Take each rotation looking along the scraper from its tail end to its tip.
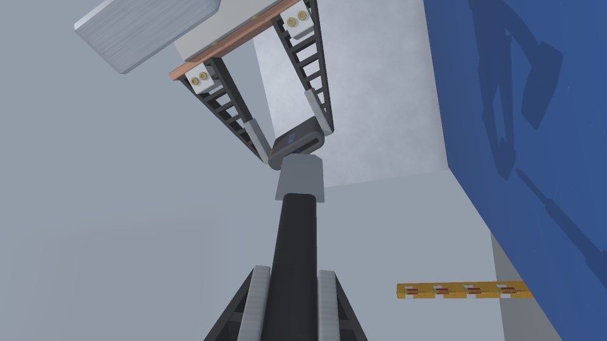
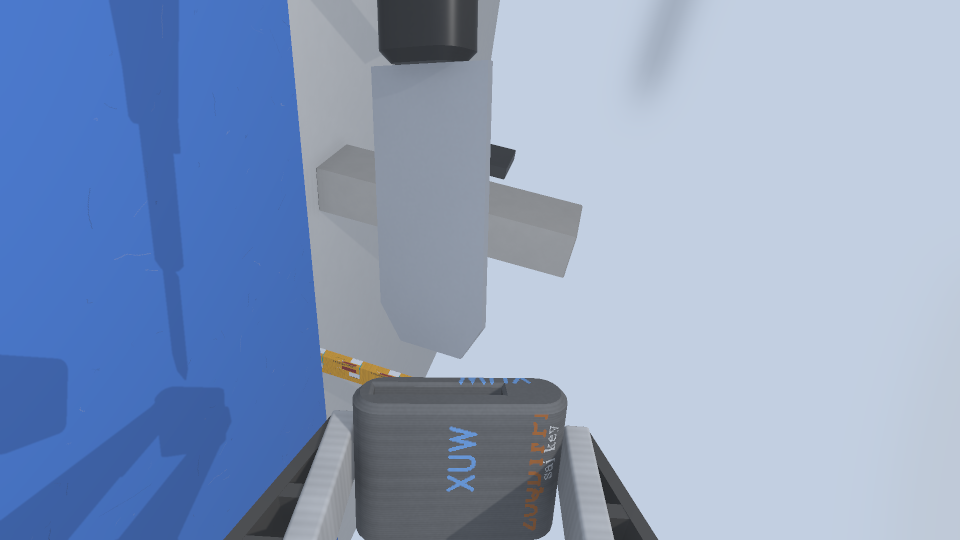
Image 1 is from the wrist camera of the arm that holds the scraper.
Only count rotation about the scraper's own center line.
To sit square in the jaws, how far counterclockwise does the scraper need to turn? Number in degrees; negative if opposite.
-1
